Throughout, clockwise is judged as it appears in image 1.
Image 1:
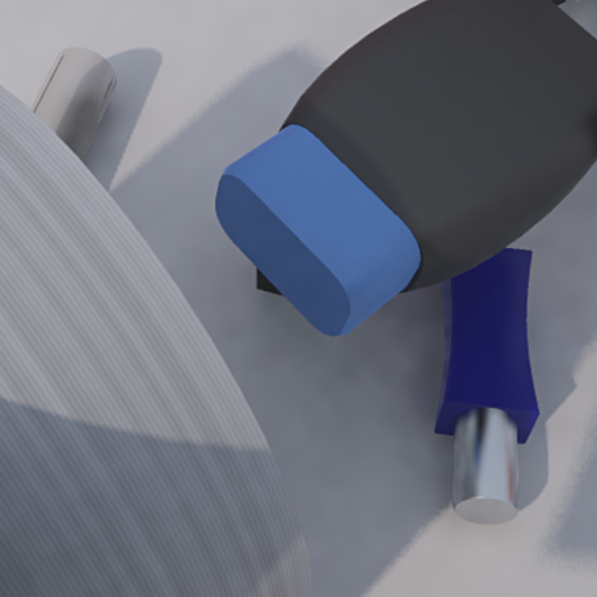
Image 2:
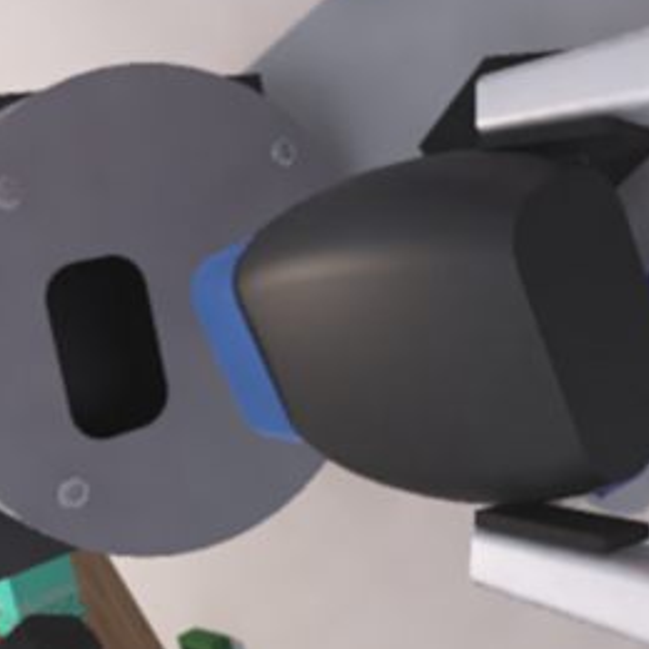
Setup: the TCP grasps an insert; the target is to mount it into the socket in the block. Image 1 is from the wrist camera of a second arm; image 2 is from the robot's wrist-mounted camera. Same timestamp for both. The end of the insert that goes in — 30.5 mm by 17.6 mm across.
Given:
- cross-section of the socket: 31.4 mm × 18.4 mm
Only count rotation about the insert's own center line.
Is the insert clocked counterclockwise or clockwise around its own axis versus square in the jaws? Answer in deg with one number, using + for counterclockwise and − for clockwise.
-26
